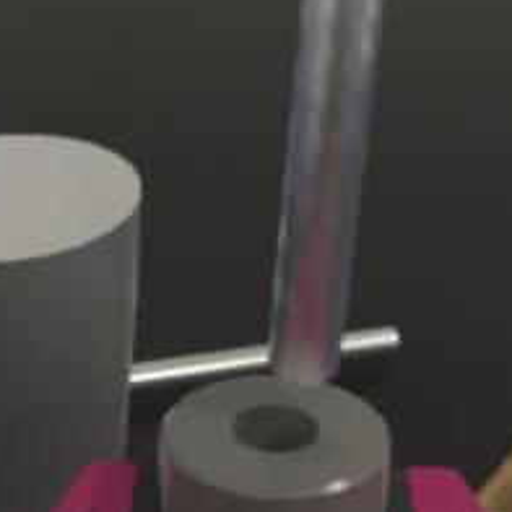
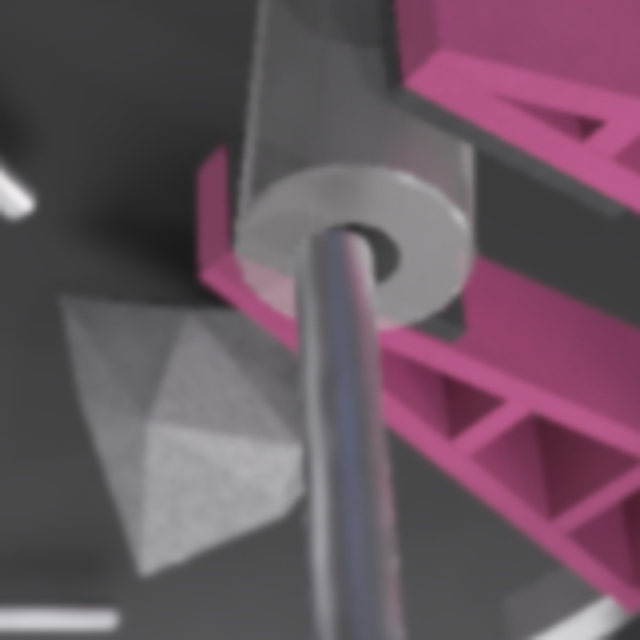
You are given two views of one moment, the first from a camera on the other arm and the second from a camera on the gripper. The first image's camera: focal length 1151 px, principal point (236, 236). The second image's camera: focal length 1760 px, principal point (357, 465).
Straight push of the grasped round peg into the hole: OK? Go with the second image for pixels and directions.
No. Tilt the grasped round peg's tail end 5° left, pivoting on its tip. Move the grasped round peg 2 mm right and 4 mm to the far side. Then slide it straight in.
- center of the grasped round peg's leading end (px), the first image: (302, 372)
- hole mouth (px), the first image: (275, 427)
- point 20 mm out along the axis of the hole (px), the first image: (283, 184)
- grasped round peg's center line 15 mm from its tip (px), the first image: (321, 200)
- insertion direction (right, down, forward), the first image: [-0.02, 0.93, 0.37]
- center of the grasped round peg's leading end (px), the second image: (331, 248)
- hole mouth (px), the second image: (354, 256)
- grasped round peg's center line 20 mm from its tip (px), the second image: (345, 471)
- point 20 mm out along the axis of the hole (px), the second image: (344, 471)
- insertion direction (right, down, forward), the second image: [0.03, -0.80, 0.60]
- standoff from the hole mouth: 3 mm
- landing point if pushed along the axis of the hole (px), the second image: (332, 219)
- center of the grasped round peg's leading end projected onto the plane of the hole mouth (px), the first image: (301, 405)

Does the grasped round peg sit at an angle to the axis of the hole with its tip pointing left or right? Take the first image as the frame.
left

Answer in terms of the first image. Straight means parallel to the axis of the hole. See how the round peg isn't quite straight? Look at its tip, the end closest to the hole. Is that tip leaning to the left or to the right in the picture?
Left

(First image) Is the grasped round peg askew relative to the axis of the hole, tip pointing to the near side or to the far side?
far side
